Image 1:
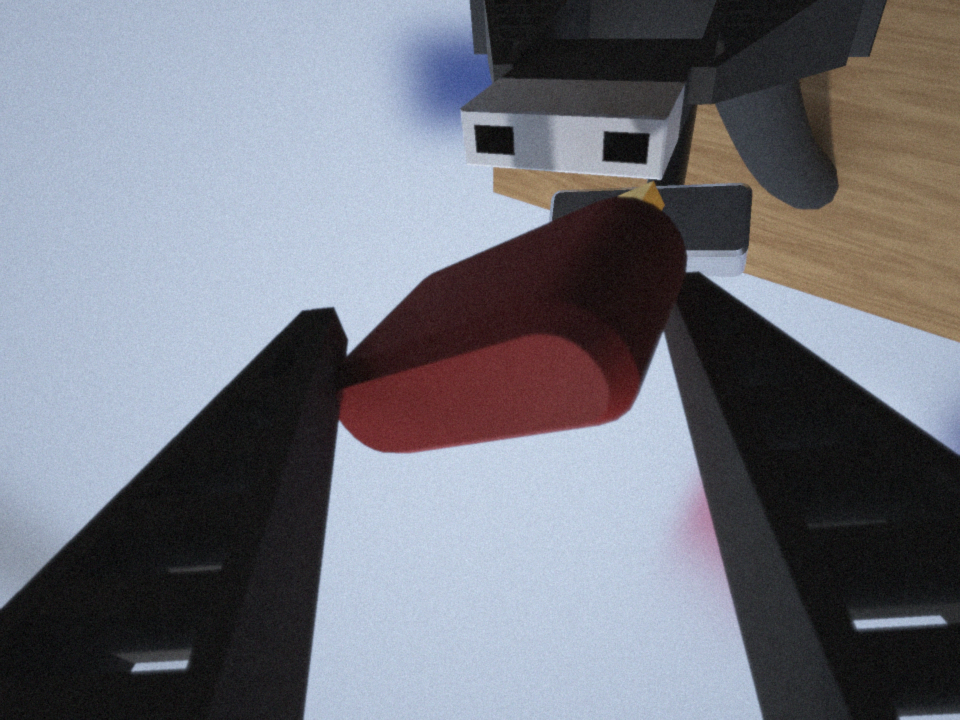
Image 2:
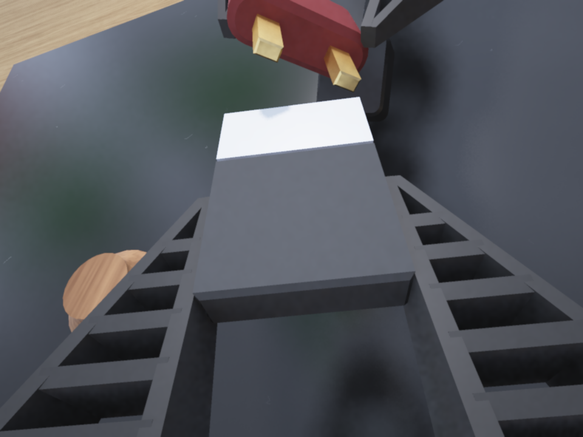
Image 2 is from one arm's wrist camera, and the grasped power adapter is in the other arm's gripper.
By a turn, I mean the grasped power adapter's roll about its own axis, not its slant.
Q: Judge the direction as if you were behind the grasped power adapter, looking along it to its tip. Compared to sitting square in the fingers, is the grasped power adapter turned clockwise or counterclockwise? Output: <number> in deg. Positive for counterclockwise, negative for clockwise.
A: 28
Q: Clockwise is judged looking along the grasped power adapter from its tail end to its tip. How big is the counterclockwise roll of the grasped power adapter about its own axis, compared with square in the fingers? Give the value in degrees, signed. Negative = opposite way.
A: 28
